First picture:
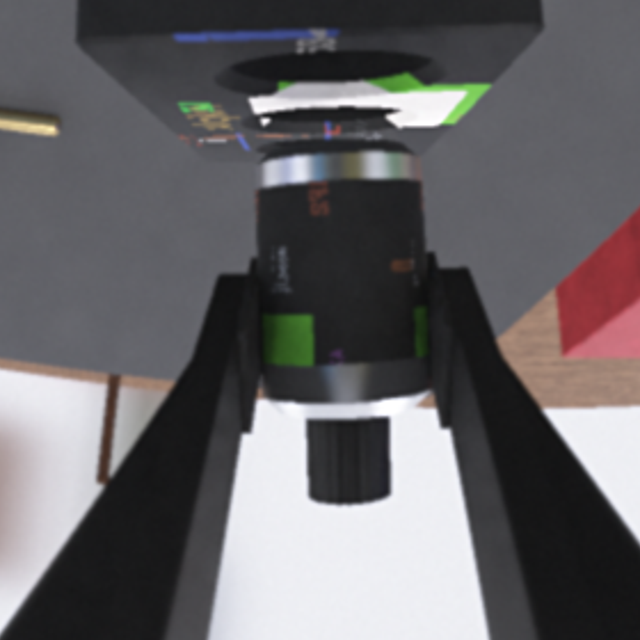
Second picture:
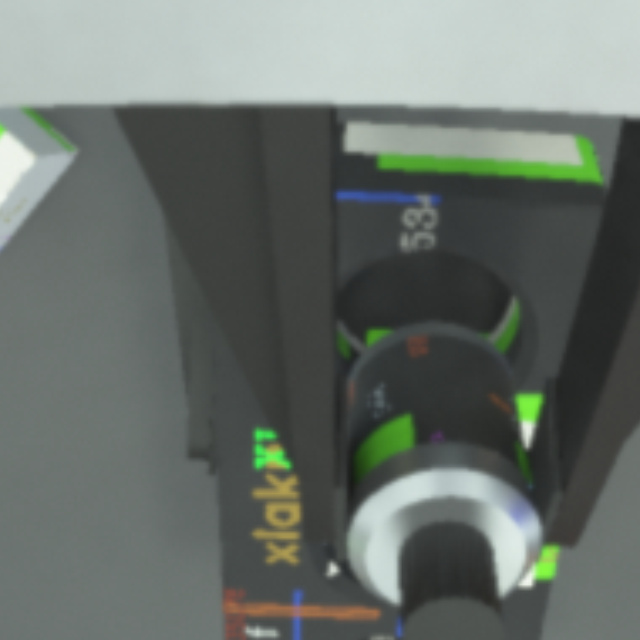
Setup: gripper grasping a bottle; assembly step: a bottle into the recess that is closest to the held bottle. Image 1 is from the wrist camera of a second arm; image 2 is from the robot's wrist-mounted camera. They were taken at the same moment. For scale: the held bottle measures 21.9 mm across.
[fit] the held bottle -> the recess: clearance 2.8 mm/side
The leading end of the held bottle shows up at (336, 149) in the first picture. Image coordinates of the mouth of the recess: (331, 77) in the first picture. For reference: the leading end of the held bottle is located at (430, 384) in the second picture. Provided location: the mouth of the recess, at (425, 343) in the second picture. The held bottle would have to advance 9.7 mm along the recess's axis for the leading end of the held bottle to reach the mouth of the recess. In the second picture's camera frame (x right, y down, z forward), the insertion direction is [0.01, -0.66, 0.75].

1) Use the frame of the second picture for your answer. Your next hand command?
It's lined up and straight, so push it straight in.
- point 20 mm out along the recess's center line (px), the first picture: (336, 228)
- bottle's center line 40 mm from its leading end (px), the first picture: (348, 452)
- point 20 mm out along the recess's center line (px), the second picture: (429, 432)
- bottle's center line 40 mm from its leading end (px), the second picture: (449, 596)
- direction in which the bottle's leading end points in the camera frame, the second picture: [-0.02, -0.64, 0.77]
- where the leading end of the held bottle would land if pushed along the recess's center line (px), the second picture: (427, 343)
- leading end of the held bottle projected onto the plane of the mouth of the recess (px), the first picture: (334, 77)
